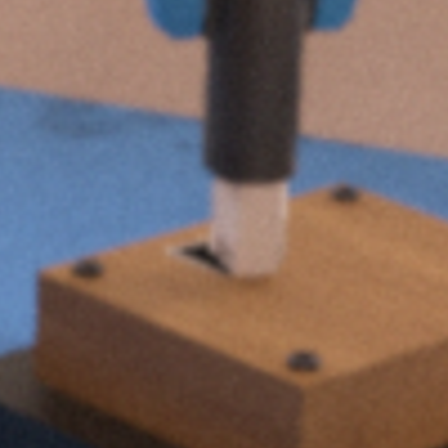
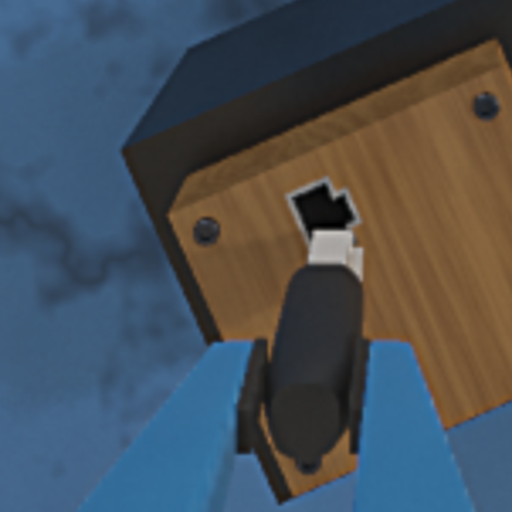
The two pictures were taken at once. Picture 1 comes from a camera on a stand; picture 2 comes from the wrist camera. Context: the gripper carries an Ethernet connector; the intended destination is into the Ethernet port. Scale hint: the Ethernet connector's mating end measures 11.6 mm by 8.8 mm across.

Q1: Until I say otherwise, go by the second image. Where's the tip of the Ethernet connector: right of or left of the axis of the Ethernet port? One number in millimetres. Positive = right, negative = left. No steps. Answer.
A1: 3.4

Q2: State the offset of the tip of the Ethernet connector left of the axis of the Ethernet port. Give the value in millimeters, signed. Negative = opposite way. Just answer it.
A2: -3.4

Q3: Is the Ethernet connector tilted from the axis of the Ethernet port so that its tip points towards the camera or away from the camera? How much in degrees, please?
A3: 0 degrees

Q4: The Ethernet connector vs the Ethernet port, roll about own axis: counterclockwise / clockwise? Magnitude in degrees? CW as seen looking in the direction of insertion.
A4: Clockwise, 24 degrees

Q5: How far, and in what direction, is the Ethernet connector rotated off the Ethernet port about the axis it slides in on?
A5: 24 degrees clockwise

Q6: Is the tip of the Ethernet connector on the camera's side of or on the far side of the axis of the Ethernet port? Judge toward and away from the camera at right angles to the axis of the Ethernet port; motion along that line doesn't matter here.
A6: Far side

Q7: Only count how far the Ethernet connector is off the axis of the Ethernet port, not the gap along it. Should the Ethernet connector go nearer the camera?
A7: Yes

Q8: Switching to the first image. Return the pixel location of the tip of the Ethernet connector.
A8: (243, 263)

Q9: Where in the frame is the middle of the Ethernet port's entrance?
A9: (214, 257)

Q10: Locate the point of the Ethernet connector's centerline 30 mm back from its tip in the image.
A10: (253, 76)

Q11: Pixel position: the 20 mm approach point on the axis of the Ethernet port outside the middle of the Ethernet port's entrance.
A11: (220, 135)

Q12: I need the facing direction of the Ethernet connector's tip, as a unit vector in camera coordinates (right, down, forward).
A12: [-0.06, 0.93, 0.35]

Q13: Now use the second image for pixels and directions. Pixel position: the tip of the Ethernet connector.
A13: (332, 261)

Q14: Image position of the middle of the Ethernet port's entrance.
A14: (321, 219)

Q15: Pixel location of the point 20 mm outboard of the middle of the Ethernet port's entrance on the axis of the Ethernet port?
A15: (310, 272)

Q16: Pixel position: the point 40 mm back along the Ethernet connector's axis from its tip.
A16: (310, 388)

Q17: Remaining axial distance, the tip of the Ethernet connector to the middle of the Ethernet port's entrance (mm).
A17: 1.5 mm

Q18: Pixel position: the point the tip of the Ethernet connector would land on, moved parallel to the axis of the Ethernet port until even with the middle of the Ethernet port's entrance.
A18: (333, 257)

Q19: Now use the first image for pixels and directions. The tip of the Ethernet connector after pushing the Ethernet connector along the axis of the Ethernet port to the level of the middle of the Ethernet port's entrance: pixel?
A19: (243, 272)
